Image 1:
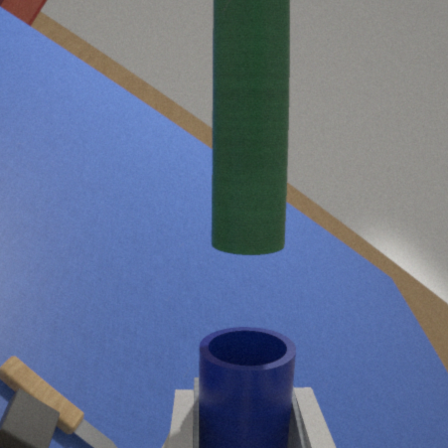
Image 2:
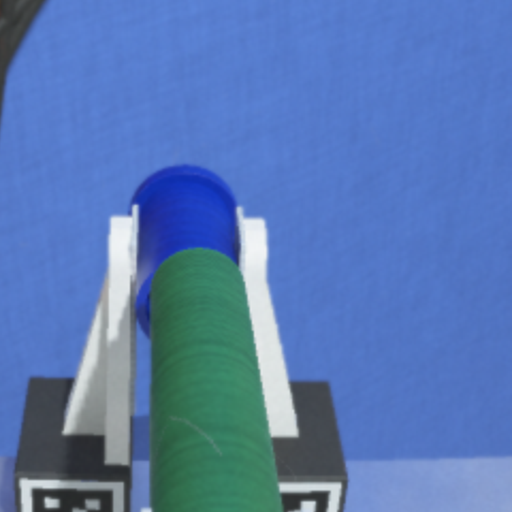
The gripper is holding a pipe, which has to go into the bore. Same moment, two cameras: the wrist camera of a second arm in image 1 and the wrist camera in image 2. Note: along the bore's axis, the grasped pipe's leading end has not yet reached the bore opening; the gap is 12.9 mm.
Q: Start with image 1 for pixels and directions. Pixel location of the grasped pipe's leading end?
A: (248, 244)

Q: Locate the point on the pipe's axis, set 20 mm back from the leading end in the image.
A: (250, 110)

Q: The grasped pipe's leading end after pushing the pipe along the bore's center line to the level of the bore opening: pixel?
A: (245, 322)

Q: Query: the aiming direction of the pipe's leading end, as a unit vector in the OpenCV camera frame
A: [-0.01, 0.98, 0.22]

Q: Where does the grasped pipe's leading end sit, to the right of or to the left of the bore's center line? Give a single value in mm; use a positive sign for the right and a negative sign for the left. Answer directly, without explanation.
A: -0.5

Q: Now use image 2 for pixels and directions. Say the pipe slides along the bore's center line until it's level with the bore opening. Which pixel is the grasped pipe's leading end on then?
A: (194, 246)

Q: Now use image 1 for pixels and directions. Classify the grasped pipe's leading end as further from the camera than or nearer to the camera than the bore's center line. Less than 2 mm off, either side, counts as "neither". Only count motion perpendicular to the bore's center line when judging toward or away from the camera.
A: Further

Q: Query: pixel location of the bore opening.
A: (247, 347)

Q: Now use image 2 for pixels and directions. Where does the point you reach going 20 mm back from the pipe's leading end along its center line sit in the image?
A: (205, 378)

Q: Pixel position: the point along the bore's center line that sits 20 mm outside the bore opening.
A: (194, 386)

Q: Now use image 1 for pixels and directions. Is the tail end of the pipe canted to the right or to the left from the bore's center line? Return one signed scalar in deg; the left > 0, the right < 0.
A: 0

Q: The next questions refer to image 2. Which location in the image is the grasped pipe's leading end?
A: (198, 291)

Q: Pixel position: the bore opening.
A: (189, 307)
